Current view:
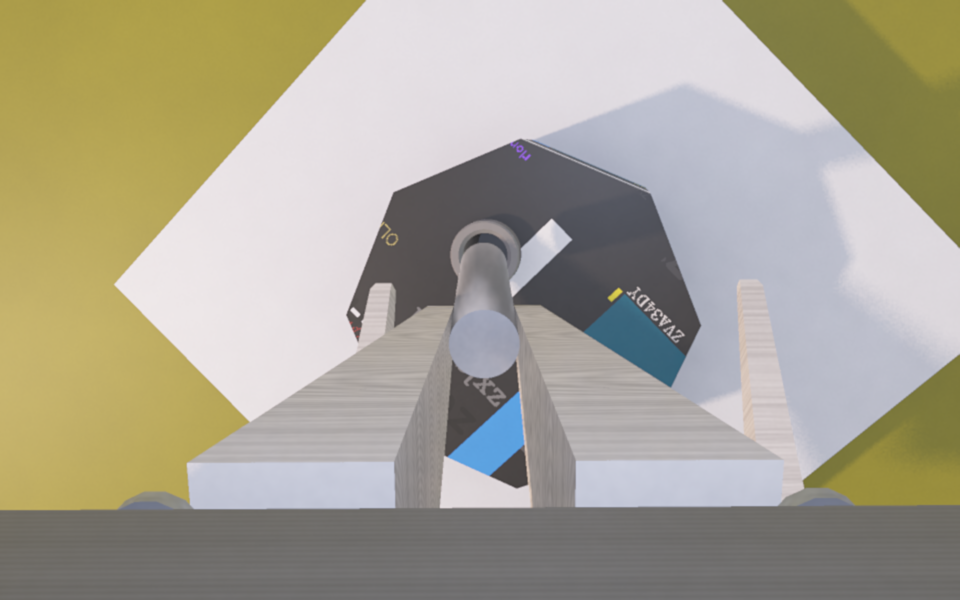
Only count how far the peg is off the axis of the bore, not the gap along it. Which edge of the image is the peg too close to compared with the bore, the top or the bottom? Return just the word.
bottom
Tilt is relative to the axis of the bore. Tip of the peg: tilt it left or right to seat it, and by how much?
Right by 8°
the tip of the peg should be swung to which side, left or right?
right
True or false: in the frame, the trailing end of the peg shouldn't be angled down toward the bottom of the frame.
True
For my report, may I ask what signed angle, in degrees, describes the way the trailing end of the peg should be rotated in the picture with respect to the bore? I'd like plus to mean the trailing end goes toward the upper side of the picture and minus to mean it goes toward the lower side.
+2°
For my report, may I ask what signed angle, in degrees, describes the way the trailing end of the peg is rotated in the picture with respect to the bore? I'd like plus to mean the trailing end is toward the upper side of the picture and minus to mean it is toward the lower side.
-2°
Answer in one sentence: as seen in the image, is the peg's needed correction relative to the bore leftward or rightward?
Its needed correction is leftward.
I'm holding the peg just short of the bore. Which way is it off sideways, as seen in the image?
Right.
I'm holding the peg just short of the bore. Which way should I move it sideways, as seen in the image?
Left.
